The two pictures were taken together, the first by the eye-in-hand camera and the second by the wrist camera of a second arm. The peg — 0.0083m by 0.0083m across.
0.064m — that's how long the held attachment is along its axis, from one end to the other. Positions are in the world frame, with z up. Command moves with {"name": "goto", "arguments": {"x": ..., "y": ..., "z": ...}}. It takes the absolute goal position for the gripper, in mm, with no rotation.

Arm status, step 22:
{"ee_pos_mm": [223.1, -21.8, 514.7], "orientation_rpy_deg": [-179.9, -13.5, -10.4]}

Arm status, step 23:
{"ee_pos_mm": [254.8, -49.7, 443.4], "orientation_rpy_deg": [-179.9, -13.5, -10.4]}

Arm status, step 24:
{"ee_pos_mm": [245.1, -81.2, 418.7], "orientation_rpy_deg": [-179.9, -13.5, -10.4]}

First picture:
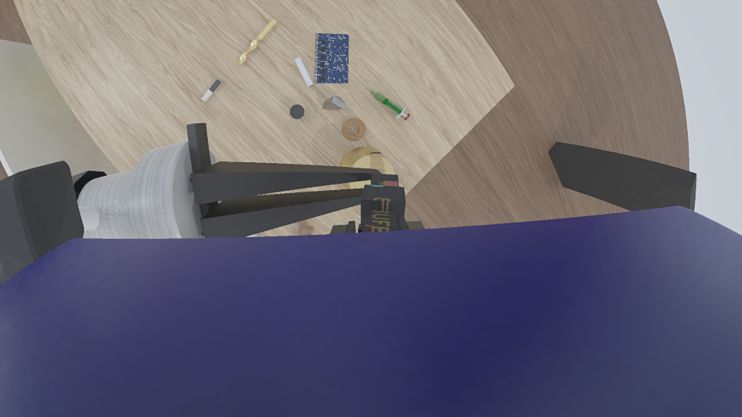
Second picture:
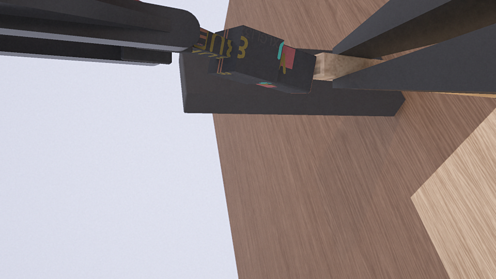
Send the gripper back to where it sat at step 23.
{"name": "goto", "arguments": {"x": 254.8, "y": -49.7, "z": 443.4}}
